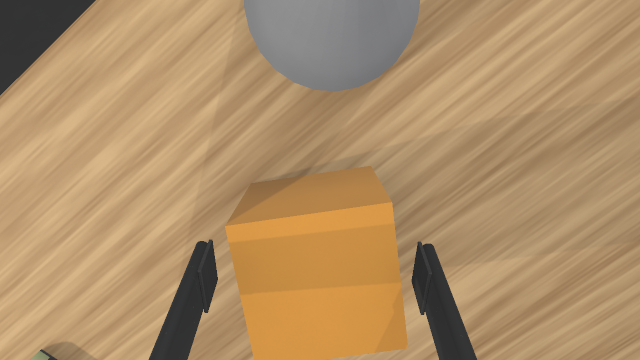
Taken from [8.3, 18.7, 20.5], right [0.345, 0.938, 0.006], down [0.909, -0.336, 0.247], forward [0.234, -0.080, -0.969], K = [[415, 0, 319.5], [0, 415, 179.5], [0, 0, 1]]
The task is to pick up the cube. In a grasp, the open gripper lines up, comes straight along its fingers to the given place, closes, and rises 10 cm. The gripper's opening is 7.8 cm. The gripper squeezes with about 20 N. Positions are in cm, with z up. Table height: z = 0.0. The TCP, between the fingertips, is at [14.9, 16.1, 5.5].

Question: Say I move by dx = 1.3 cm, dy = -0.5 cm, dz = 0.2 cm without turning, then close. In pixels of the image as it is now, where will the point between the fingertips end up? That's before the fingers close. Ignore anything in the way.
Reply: [315, 294]

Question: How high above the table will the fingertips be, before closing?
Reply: 5.6 cm

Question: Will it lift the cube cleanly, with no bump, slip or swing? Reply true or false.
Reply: true

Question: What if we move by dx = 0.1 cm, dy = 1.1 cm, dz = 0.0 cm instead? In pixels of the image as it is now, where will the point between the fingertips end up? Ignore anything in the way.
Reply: [341, 254]

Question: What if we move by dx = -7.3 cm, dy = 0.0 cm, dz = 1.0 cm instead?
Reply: [237, 81]
